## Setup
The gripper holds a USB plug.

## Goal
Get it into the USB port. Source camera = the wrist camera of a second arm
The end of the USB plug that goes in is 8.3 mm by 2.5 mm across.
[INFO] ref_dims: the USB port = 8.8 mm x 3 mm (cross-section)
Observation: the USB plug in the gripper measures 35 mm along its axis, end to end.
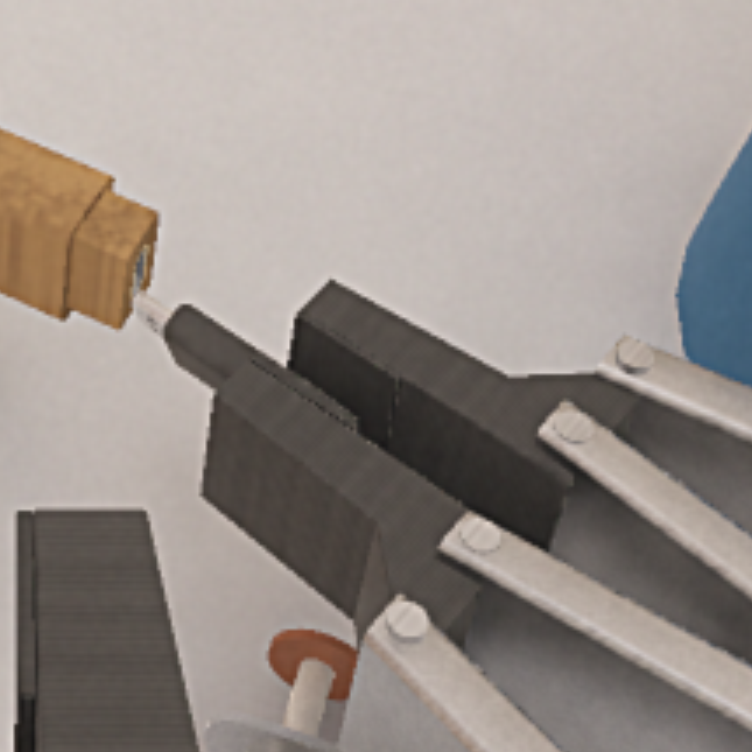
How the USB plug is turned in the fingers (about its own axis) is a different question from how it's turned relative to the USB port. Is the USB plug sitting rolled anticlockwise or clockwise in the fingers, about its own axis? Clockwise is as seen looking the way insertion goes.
anticlockwise
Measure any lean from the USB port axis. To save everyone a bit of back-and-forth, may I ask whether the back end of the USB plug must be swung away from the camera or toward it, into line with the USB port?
Away
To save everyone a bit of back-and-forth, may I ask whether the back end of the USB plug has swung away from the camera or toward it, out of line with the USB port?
Toward
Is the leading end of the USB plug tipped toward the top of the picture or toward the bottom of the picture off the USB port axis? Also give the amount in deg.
up, 9.0°
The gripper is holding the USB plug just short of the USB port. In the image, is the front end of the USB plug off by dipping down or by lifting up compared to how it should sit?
up
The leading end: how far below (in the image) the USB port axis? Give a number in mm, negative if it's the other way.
+4
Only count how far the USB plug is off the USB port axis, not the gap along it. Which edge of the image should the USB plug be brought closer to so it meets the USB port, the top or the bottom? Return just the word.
top
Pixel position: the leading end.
(139, 305)
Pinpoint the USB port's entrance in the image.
(139, 272)
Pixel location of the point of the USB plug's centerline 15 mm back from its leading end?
(227, 364)
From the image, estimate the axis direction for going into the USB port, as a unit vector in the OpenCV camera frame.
[-0.87, -0.36, 0.34]
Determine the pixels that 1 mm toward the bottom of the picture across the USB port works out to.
7.3
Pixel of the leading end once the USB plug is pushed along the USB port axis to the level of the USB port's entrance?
(126, 299)
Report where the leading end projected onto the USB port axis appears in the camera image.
(152, 278)
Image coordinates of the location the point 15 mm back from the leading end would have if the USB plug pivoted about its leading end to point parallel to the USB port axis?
(239, 350)
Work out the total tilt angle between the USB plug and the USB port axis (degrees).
12.8°
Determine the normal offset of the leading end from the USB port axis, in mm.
4 mm
